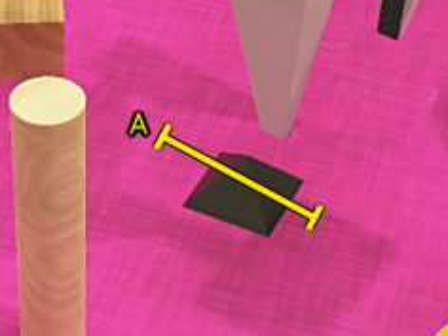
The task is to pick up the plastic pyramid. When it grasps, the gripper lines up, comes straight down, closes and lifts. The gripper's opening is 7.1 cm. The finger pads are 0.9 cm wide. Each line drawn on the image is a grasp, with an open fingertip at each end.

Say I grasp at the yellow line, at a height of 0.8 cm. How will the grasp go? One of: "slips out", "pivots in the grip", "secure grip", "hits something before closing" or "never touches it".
slips out
